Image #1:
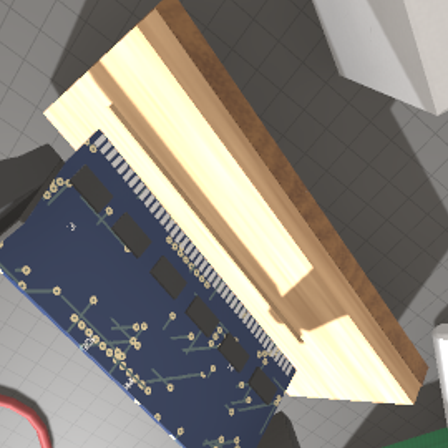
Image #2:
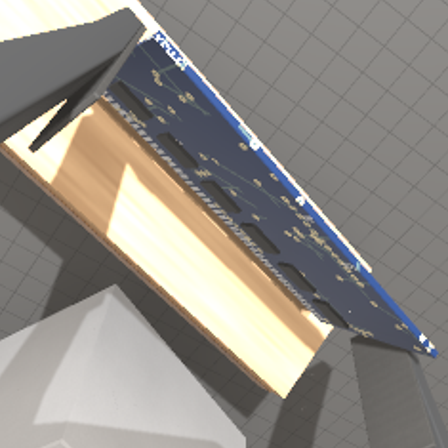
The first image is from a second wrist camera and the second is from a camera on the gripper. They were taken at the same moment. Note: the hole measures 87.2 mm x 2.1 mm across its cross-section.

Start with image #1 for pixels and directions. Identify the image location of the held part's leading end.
[208, 263]
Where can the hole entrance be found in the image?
[217, 238]
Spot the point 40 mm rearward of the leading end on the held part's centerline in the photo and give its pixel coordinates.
[122, 385]
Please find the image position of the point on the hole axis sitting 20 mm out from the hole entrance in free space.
[180, 291]
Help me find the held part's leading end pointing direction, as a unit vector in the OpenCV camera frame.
[0.52, -0.72, 0.46]
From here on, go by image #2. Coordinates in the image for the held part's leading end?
[217, 210]
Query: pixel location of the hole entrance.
[209, 211]
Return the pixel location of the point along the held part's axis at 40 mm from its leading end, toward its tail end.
[315, 218]
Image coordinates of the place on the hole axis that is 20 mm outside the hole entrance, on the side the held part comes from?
[247, 213]
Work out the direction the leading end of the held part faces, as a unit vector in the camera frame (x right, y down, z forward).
[-0.52, 0.00, 0.85]
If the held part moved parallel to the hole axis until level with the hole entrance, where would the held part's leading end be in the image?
[202, 209]
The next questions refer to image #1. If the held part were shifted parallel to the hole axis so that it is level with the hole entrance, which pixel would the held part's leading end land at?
[223, 242]
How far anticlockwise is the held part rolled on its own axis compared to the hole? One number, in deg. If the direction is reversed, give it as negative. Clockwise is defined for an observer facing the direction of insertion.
0.0
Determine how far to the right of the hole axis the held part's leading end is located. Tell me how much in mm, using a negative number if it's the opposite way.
1.9
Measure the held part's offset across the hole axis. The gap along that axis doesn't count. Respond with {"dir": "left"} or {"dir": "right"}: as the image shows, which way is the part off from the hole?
{"dir": "right"}
